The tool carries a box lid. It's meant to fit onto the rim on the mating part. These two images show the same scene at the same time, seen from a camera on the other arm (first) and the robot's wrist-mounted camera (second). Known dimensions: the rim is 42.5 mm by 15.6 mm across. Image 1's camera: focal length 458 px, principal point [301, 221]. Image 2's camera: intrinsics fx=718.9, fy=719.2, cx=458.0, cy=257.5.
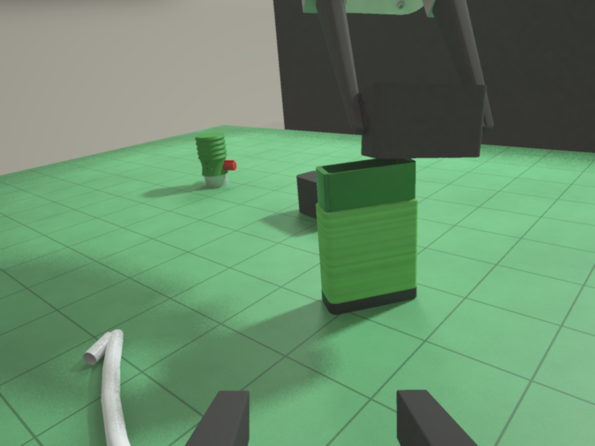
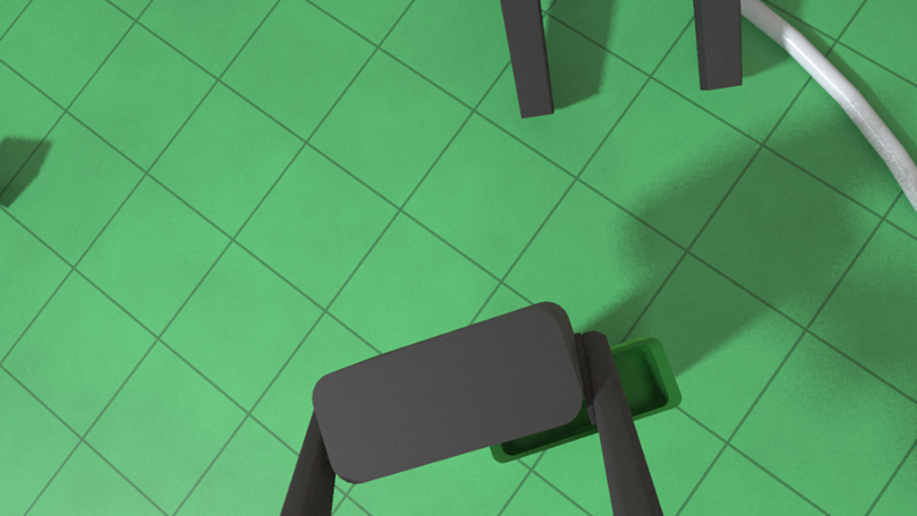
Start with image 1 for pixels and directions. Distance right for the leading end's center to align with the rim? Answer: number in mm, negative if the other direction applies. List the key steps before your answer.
Leading end at [419, 156], rim at [365, 164]
Gap along the axis ≈ 3.7 mm
Pushed straight on, it lands at [419, 164]
Its miss has a component of 54.0 px right
Scale that way ≈ 2.35 px/mm
Offset = 54.0 / 2.35 = 23.0 mm
Answer: -23.0
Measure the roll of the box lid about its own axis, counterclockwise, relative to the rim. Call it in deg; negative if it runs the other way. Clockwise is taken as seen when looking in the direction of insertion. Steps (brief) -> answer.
Across its leading end, its midline runs from [366, 156] to [470, 155]
Matched to the rim, that would run from [366, 156] to [469, 155]
So it's rolled about 1° clockwise
Answer: -1
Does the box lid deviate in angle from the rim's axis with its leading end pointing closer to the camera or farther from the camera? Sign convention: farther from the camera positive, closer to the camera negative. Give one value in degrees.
-9
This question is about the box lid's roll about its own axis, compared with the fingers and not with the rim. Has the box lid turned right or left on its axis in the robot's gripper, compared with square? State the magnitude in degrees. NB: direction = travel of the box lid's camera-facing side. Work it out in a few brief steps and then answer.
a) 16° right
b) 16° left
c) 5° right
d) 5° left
Across its leading end, its midline runs from [366, 156] to [470, 155]
Square in the fingers, that would run from [364, 156] to [472, 155]
So it's rolled about 5° right
Answer: c
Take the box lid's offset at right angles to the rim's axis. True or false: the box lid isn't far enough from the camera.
True
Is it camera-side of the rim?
Yes.
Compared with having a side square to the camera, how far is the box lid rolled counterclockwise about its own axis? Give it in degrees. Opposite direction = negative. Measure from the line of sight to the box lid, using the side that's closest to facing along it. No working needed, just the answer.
27
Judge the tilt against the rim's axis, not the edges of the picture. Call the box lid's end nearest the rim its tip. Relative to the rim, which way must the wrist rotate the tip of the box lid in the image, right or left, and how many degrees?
Right, 3 degrees
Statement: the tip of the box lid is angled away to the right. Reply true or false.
false
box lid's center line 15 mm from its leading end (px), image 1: [422, 119]
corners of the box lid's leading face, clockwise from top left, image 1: [357, 154], [457, 153], [484, 157], [375, 159]
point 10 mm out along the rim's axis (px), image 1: [364, 141]
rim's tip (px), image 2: [577, 400]
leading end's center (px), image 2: [471, 375]
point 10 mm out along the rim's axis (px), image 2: [578, 401]
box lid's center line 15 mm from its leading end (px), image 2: [457, 386]
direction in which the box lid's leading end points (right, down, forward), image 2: [0.20, 0.02, 0.98]
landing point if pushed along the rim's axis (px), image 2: [473, 375]
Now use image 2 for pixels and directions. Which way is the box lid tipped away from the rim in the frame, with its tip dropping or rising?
rising
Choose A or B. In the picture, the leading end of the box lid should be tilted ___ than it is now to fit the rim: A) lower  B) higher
A
